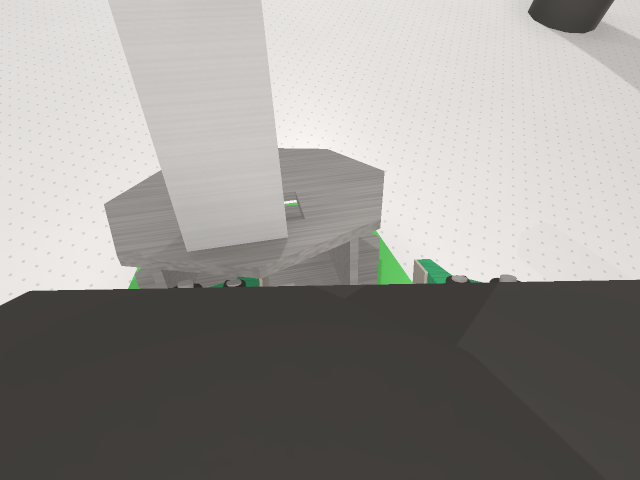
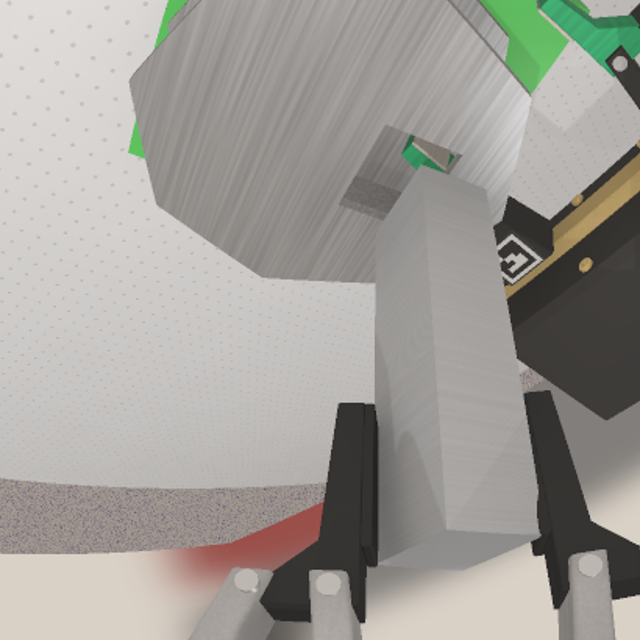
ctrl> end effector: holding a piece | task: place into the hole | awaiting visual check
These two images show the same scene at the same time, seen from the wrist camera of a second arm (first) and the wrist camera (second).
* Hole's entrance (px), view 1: (256, 209)
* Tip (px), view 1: (238, 227)
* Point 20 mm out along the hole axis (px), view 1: (247, 156)
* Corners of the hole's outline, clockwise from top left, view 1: (213, 201), (295, 191), (305, 218), (207, 232)
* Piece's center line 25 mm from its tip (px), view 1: (223, 152)
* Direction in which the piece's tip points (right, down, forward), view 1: [0.04, 0.85, 0.53]
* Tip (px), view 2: (429, 211)
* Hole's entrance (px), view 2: (398, 180)
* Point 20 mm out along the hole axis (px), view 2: (399, 229)
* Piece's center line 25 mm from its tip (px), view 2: (434, 273)
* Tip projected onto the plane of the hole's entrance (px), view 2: (429, 209)
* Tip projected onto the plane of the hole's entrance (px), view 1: (239, 229)
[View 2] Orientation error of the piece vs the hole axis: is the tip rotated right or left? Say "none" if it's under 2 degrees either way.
none
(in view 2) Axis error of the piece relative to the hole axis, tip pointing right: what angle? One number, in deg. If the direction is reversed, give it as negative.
0
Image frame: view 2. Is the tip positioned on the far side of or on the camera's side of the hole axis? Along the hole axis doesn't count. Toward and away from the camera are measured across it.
Far side
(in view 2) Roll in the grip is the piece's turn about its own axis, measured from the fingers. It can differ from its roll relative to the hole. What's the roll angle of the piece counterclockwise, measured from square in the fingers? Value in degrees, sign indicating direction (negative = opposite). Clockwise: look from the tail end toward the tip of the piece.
-30
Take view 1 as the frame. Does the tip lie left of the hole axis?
Yes
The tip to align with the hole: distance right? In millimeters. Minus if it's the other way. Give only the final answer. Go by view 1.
+7
